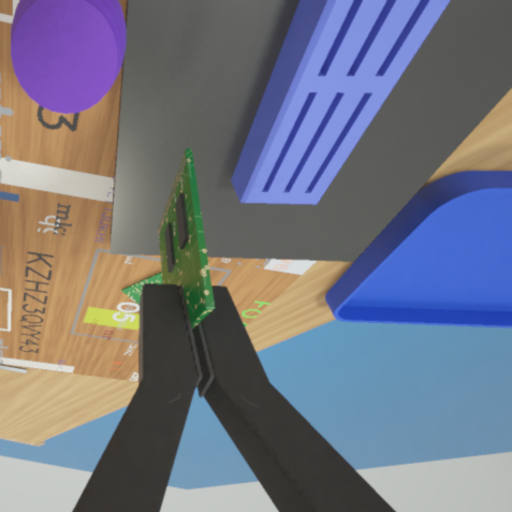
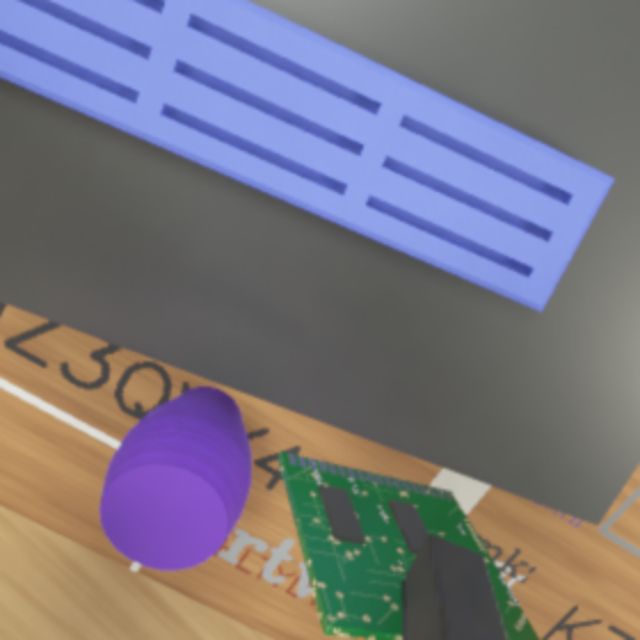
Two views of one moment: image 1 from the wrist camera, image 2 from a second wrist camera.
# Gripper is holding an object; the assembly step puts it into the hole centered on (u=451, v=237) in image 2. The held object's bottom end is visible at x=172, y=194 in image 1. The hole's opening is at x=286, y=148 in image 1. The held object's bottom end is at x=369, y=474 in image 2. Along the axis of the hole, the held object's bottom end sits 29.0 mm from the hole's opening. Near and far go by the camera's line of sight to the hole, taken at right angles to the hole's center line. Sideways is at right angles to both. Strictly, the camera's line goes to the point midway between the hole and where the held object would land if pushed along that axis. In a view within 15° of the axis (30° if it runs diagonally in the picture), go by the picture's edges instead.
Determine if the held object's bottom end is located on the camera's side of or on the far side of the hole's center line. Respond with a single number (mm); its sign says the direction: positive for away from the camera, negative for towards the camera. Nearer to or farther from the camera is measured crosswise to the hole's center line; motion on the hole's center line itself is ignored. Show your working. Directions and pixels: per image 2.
Image 2: leading end at x=369, y=474, hole at x=451, y=237
Image 1: leading end at x=172, y=194, hole at x=286, y=148
Let g be the gap along the axis, d the offset away from image 2's camera, and s the offset to the right in image 2
s ≈ -26.6 mm
In image 2 it looks 29.4 mm out along the axis: 0.24 g + 0.91 d + 0.35 s = 29.4
In image 1 it looks -6.4 mm out along the axis: 0.63 g - 0.13 d + 0.76 s = -6.4
Solving: g = 29.1 mm, d = 34.9 mm
=> 34.9
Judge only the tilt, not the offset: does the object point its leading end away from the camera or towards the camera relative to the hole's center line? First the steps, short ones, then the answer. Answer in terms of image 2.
Leading end at x=369, y=474
20 mm back along its center line: x=399, y=542
If it were straight, that would be at x=371, y=535
The difference has a component of 14.2 px away from the camera
At about 4.92 px/mm, that's 14.2 / 4.92 = 2.9 mm
Its rear end leans asin(2.9 / 20) = 8° that way, so its leading end points towards the camera
=> Towards
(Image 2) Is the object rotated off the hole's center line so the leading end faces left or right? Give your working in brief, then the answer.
Leading end at x=369, y=474
20 mm back along its center line: x=399, y=542
If it were straight, that would be at x=371, y=535
The difference has a component of 24.2 px right
At about 5.88 px/mm, that's 24.2 / 5.88 = 4.1 mm
Its rear end leans asin(4.1 / 20) = 12° that way, so its leading end points left
=> Left
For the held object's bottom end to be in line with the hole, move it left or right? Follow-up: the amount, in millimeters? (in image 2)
Right, 26.6 mm
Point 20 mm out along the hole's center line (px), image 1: x=308, y=181
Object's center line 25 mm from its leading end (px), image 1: x=179, y=268
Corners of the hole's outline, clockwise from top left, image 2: x=369, y=194, x=534, y=268, x=529, y=278, x=365, y=205
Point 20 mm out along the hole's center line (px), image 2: x=465, y=259
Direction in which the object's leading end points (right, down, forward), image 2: [-0.26, -0.47, 0.84]
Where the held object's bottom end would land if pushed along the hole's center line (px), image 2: x=366, y=410
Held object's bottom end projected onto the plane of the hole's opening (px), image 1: x=162, y=145
